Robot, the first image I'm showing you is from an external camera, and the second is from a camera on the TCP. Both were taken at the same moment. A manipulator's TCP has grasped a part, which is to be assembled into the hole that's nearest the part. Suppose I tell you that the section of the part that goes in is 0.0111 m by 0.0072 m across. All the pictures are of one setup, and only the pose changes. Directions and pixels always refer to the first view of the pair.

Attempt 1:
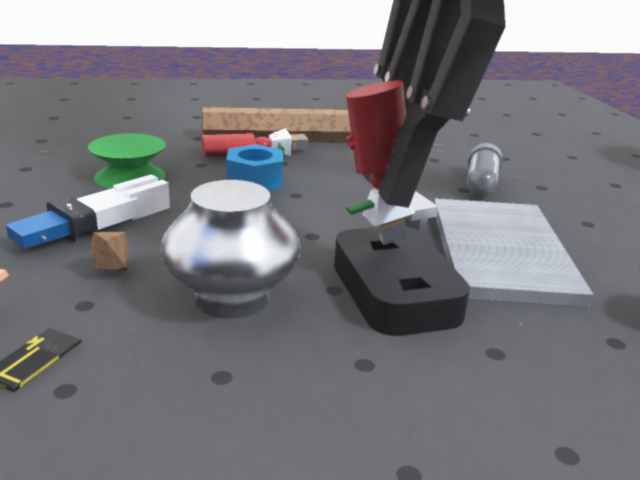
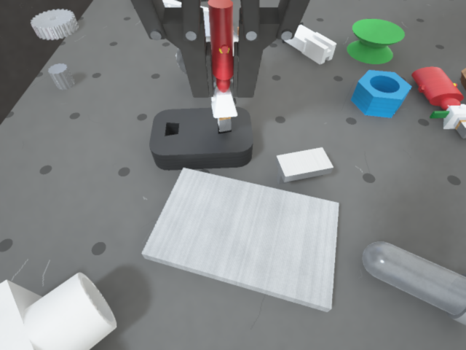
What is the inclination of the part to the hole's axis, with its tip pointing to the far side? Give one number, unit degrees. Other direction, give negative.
5
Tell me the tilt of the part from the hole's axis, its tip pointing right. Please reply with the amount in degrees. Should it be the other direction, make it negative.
11
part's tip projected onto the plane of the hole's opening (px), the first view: (390, 244)
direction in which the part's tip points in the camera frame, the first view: [0.15, 0.85, 0.50]

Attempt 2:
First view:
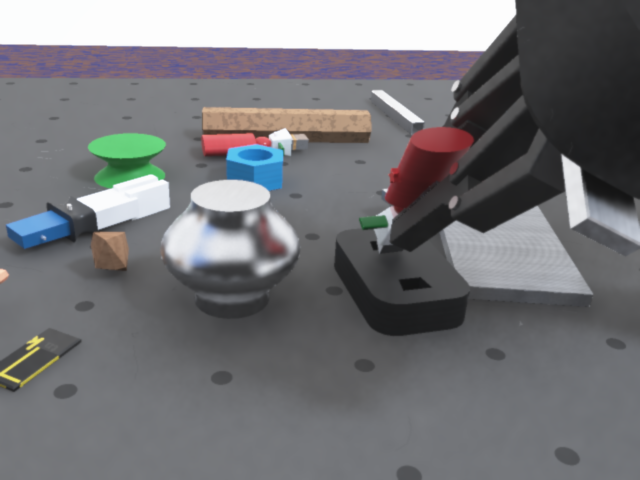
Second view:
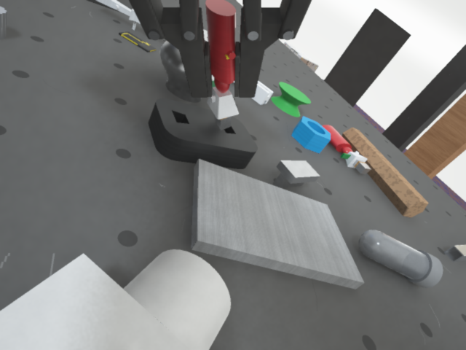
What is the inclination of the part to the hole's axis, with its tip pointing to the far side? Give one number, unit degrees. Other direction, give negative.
27
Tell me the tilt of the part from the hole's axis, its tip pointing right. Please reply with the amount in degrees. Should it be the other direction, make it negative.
-12
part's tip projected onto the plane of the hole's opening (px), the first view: (387, 250)
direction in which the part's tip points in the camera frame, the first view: [-0.19, 0.55, 0.81]

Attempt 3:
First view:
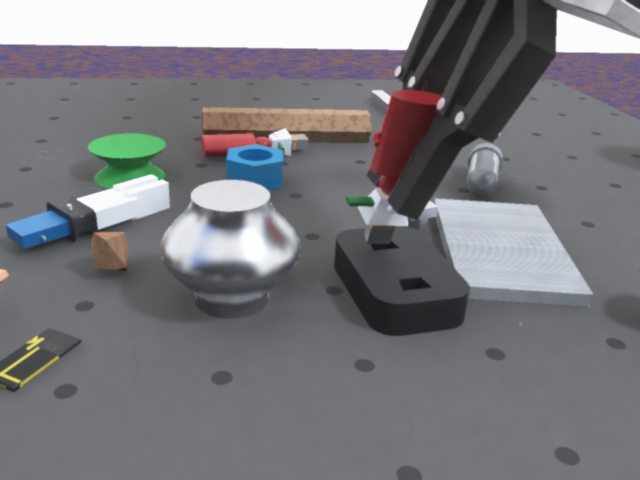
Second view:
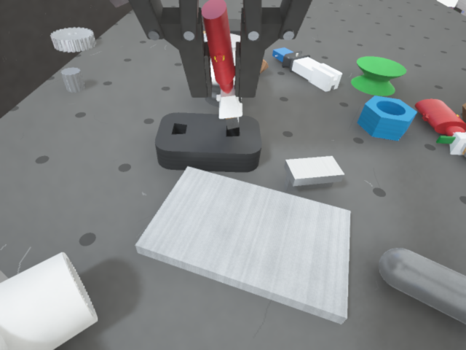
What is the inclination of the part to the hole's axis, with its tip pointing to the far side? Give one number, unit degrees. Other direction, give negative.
8
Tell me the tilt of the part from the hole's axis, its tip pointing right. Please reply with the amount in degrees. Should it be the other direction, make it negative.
-10
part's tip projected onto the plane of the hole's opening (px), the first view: (374, 245)
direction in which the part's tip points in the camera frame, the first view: [-0.20, 0.79, 0.58]

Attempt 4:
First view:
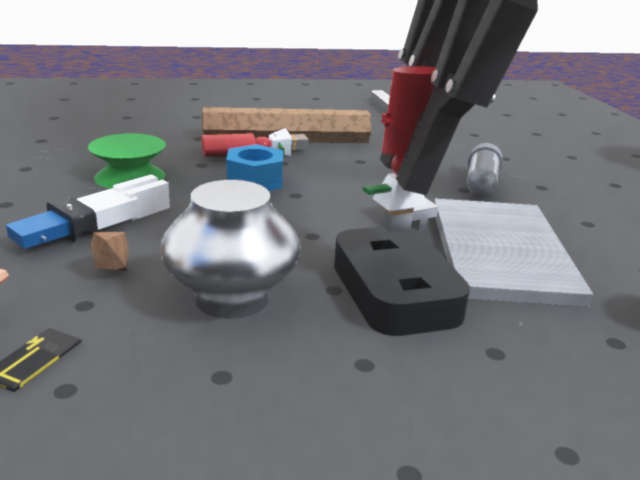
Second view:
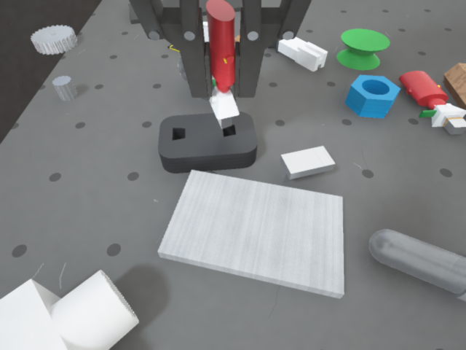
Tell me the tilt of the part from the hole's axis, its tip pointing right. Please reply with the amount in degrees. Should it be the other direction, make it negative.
-2
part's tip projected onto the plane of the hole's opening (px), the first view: (392, 247)
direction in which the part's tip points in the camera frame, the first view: [-0.09, 0.88, 0.46]
